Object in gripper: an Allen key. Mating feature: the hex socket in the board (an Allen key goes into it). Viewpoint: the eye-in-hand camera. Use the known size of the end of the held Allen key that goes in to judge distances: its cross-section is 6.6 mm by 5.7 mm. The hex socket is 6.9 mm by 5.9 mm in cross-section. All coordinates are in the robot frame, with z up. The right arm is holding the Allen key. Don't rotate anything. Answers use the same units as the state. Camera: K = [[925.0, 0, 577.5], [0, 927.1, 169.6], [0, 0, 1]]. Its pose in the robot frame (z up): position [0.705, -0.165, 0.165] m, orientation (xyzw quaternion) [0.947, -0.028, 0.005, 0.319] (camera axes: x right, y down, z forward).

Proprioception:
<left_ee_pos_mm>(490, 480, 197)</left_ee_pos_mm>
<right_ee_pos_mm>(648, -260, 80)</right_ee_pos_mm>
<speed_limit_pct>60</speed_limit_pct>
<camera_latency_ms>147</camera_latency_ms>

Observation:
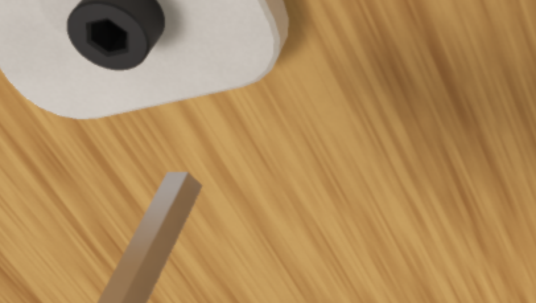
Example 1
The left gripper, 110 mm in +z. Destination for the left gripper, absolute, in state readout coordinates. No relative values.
(490, 480, 307)
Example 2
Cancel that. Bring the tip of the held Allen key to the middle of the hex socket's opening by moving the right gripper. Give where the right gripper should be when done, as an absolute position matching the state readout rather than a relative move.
(630, -247, 54)
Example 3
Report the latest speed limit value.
60%
